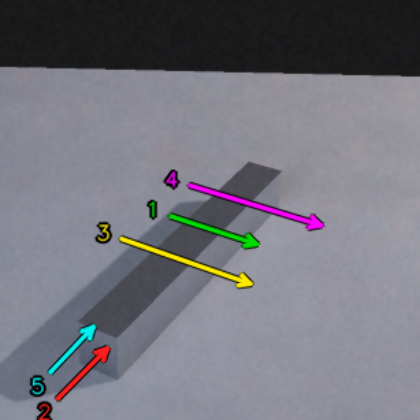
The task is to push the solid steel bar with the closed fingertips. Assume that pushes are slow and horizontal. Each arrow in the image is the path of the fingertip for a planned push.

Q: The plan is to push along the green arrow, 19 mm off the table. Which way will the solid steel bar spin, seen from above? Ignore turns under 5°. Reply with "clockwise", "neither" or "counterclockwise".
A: clockwise

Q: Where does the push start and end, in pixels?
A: From (170, 216) to (256, 244)
